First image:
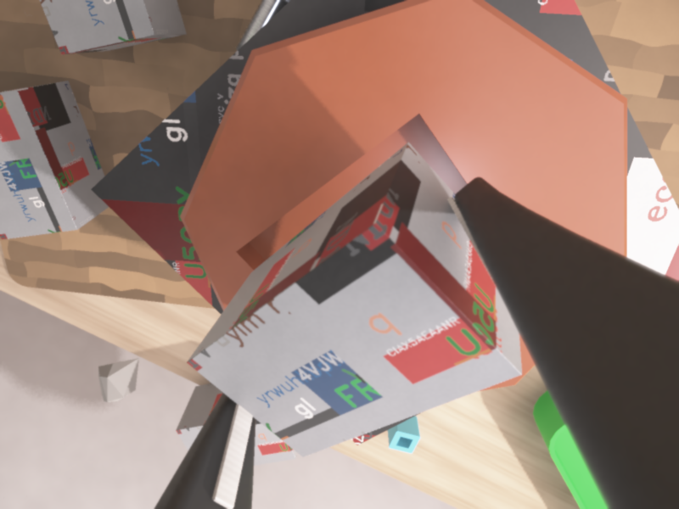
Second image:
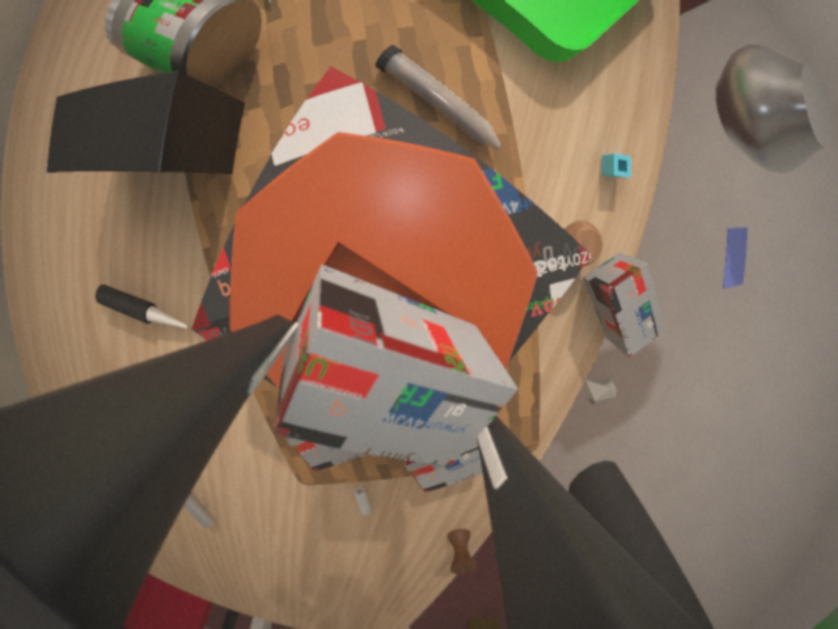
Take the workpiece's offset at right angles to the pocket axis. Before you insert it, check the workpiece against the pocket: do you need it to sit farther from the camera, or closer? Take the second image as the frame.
Farther
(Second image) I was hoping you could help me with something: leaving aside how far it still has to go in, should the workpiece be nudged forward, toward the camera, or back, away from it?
back
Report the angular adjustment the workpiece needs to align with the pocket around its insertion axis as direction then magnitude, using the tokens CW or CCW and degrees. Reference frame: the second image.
CW 7
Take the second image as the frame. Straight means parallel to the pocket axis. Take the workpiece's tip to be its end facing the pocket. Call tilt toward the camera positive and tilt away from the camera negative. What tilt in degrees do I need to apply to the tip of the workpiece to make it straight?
-8°
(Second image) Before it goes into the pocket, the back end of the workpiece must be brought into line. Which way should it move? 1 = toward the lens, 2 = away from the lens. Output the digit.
1
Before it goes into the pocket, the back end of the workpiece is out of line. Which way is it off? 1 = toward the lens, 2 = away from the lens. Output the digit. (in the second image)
2
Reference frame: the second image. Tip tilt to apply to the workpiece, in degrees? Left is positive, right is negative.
-13°
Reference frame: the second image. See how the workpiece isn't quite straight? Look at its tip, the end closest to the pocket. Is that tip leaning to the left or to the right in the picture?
Left
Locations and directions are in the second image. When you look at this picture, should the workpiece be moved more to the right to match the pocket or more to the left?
left
